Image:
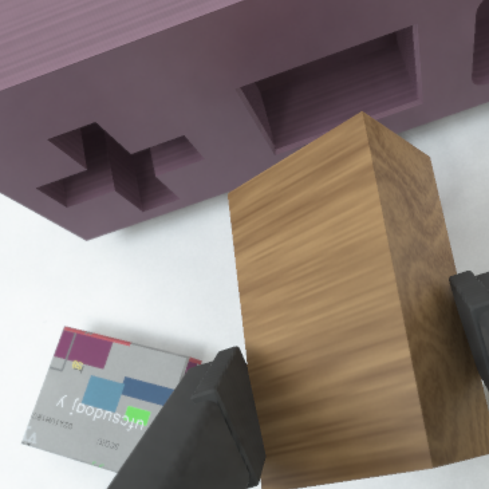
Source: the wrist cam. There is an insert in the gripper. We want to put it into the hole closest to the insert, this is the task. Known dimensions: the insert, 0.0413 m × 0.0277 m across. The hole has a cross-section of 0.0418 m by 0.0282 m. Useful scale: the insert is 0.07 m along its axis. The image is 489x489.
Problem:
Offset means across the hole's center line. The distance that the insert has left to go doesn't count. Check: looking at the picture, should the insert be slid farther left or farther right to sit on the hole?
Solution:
Farther right

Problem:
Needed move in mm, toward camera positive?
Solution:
-1.2 mm

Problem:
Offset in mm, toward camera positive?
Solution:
1.2 mm

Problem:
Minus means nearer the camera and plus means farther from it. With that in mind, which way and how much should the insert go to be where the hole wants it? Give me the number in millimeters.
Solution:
+1.2 mm

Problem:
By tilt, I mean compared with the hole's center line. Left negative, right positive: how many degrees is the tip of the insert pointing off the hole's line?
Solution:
7°

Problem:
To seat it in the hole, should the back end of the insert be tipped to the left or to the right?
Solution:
right

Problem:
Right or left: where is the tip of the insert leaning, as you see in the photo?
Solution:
right

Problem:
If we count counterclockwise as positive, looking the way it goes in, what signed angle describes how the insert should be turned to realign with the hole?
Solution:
-28°

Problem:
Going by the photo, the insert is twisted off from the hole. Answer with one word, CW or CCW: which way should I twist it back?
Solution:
CW

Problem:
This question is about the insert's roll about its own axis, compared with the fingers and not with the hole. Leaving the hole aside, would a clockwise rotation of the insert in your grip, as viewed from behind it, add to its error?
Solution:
No

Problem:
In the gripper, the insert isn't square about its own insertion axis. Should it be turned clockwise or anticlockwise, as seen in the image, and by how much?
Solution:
clockwise, 28°

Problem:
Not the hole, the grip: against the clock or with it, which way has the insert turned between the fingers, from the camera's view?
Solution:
against
